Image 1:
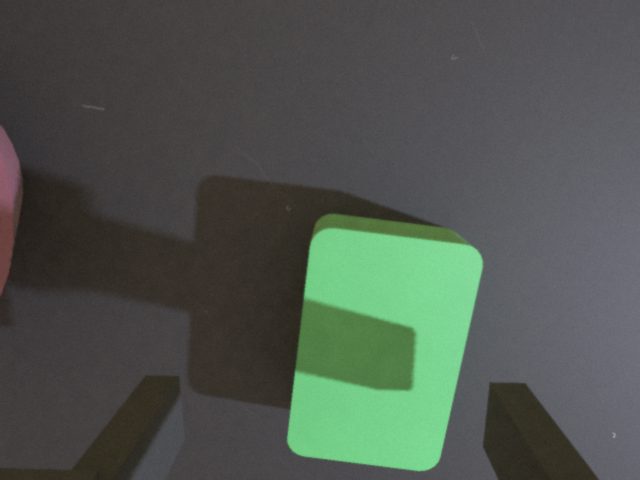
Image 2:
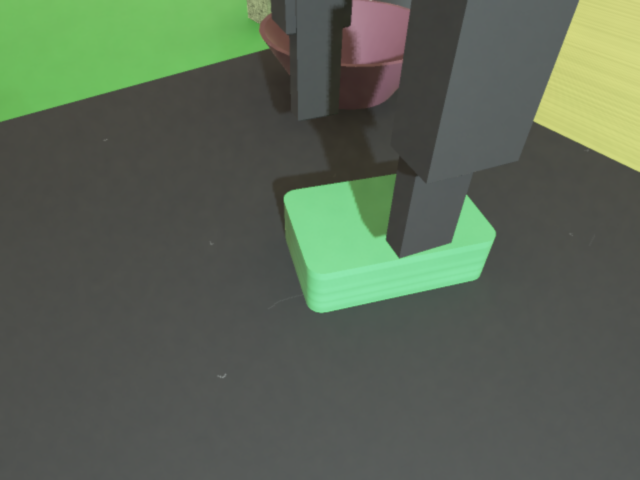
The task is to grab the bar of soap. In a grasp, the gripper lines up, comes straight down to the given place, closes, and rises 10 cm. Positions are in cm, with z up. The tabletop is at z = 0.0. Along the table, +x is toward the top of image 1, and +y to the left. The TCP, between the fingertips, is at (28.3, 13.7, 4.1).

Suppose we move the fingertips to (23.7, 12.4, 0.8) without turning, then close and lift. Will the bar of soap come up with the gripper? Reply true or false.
false
